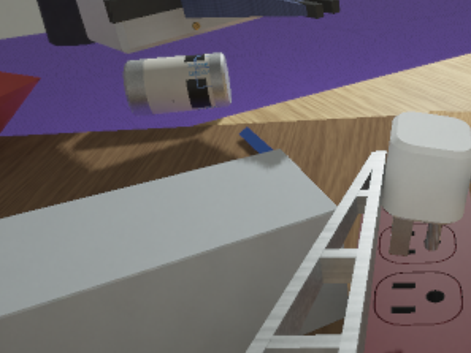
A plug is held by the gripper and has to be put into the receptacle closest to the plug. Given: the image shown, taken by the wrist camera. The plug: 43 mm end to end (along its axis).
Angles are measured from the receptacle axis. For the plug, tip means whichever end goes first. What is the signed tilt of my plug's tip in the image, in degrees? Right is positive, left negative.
-10°
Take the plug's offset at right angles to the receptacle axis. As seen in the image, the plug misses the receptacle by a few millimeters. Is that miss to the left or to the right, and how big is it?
To the left, 1.0 mm
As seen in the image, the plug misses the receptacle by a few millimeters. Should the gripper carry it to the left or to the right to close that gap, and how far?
To the right, 1.0 mm
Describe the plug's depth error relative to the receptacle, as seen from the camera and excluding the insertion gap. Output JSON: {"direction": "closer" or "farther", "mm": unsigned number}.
{"direction": "farther", "mm": 3.6}
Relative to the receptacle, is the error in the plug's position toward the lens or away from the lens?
Away from the lens
